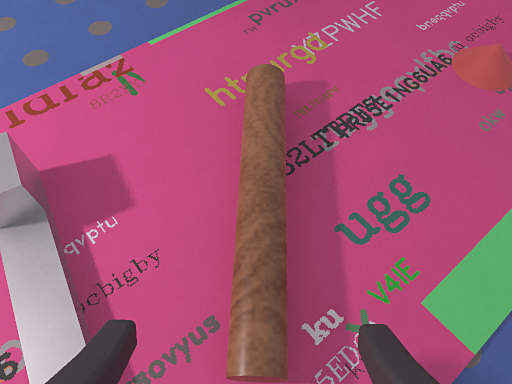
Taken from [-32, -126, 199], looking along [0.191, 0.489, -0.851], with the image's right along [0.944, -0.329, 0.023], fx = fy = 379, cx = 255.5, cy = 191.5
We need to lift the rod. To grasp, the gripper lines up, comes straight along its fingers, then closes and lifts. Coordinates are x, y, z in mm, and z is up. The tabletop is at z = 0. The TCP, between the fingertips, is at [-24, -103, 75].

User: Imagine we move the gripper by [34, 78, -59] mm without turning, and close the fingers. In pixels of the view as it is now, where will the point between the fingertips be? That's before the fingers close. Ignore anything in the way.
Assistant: [260, 198]

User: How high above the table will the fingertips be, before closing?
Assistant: 17 mm

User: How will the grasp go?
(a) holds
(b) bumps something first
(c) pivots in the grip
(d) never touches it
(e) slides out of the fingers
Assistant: a

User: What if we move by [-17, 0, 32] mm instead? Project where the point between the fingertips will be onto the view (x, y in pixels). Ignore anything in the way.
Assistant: [180, 333]

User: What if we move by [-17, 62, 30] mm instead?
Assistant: [135, 140]

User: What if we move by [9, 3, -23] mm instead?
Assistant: [267, 332]

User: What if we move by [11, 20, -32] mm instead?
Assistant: [257, 295]
